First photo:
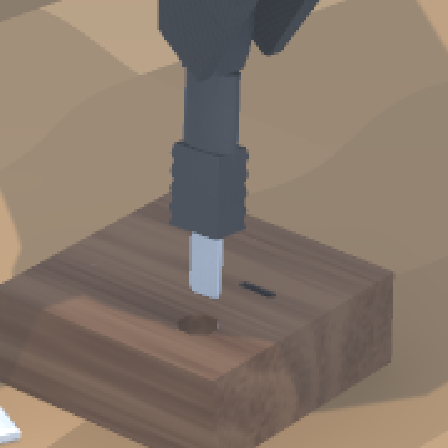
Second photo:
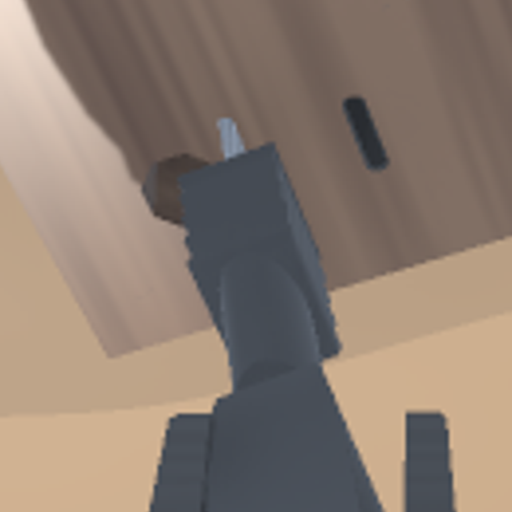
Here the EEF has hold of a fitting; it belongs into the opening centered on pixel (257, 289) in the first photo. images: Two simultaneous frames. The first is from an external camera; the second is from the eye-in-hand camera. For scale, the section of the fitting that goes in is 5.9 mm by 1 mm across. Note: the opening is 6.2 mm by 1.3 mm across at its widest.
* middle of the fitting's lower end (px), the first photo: (205, 294)
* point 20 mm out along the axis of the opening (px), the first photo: (259, 174)
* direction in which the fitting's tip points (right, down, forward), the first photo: [-0.06, 0.94, 0.34]
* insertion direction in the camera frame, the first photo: [-0.04, 0.89, 0.46]
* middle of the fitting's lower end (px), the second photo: (237, 146)
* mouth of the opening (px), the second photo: (365, 134)
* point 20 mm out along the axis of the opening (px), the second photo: (378, 294)
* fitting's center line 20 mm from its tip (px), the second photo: (262, 284)
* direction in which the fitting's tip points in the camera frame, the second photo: [-0.17, -0.58, 0.80]
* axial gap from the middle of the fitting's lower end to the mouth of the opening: 0.0018 m
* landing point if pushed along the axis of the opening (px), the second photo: (237, 133)
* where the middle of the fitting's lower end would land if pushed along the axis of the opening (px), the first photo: (204, 304)

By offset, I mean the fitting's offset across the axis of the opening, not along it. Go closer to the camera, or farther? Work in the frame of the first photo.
Farther.

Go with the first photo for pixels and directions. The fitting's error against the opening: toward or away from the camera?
Toward

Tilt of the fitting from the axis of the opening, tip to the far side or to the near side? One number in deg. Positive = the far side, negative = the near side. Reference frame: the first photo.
-7

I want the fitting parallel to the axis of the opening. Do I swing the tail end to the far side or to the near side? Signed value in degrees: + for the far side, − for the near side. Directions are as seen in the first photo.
-7

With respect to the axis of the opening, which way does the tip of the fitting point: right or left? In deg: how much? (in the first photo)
1° left

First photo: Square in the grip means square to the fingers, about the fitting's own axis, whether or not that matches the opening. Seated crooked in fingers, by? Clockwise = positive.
-17°
